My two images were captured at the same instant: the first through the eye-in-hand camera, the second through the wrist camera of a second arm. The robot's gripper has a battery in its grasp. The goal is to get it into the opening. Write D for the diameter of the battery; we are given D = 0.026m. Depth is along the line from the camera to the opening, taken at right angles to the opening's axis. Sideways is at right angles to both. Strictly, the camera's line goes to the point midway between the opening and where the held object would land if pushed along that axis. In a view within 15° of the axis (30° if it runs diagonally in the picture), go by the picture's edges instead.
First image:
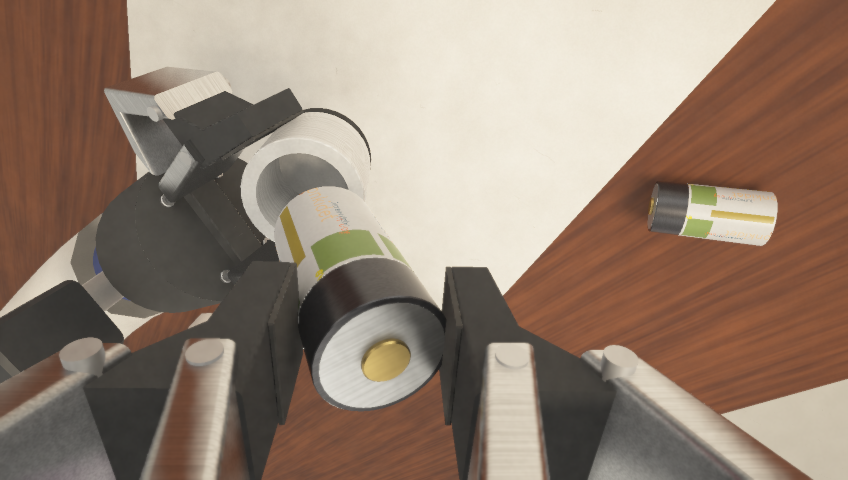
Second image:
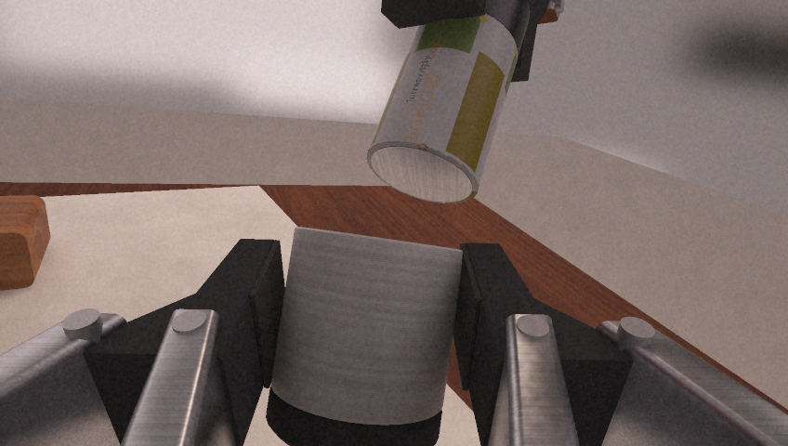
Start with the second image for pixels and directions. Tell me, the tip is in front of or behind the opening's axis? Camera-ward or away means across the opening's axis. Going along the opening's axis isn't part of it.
behind
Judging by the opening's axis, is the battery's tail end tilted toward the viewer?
no
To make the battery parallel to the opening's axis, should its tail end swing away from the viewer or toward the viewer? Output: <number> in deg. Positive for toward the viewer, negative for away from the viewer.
+16
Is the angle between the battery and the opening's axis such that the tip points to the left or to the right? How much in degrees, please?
left, 11°
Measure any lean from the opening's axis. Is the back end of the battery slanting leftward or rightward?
It slants rightward.
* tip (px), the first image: (325, 232)
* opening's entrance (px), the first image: (303, 198)
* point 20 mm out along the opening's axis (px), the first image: (289, 229)
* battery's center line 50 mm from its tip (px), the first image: (385, 358)
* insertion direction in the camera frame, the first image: [-0.05, -0.46, 0.88]
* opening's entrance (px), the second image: (379, 238)
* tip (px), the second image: (420, 176)
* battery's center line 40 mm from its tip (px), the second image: (468, 39)
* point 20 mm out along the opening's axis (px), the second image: (393, 144)
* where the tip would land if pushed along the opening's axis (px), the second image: (411, 243)
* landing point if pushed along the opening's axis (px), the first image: (332, 209)
